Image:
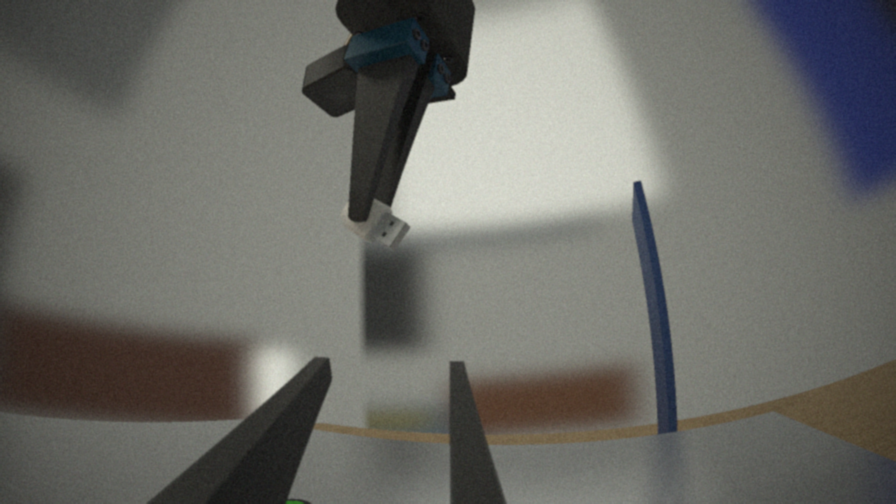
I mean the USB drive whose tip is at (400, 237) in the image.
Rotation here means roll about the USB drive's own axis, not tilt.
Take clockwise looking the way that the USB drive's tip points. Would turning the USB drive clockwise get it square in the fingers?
yes
